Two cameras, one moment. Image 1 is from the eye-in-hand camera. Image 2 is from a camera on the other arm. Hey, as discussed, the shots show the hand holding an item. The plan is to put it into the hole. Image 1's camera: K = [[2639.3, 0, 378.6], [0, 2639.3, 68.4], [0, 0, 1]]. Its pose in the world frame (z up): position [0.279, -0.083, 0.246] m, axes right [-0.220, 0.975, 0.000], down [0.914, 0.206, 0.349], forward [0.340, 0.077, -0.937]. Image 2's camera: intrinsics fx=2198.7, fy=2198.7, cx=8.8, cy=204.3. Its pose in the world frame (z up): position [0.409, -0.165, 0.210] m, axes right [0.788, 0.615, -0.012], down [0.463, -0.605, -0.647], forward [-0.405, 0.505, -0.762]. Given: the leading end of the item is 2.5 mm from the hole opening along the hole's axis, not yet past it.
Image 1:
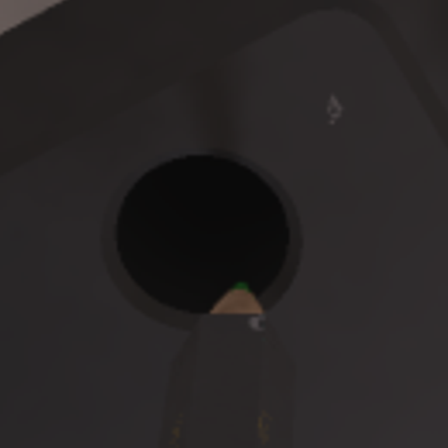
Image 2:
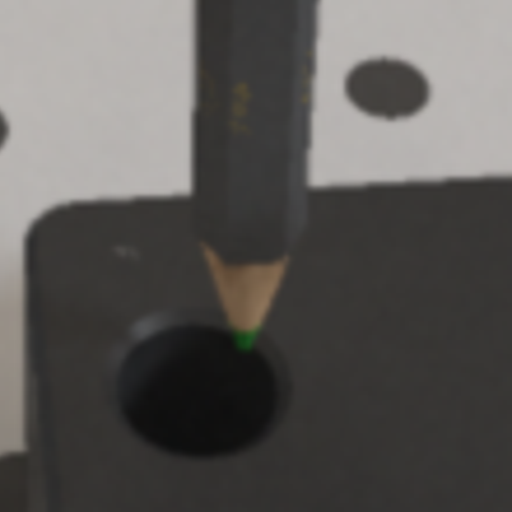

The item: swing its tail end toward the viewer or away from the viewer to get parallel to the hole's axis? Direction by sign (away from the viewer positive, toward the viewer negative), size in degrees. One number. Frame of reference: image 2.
-2
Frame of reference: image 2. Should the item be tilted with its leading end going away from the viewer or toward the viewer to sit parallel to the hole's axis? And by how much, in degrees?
away, 2°
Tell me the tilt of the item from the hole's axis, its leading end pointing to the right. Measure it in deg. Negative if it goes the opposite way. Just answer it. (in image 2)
3
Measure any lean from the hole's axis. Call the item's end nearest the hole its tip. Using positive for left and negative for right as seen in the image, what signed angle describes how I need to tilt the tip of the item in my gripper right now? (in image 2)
3°
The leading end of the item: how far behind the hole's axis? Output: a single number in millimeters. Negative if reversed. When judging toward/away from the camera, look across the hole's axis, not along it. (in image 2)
2.0
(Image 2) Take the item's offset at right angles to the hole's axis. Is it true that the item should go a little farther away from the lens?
No
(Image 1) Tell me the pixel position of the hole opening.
[201, 240]
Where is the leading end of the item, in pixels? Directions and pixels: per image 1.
[241, 288]
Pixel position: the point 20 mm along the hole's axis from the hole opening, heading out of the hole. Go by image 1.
[182, 367]
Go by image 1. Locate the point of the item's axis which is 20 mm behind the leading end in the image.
[229, 405]
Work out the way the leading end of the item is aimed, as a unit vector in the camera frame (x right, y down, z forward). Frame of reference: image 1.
[-0.01, -0.30, 0.96]
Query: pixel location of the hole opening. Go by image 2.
[197, 381]
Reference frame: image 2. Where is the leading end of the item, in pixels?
[244, 345]
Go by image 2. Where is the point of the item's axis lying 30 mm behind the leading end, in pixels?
[254, 61]
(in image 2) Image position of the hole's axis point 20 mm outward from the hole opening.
[212, 213]
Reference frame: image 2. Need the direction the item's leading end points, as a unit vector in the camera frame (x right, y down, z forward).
[0.06, 0.67, 0.74]
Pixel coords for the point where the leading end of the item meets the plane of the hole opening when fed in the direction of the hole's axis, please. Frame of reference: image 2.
[242, 364]
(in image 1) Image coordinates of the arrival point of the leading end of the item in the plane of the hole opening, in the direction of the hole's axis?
[242, 273]
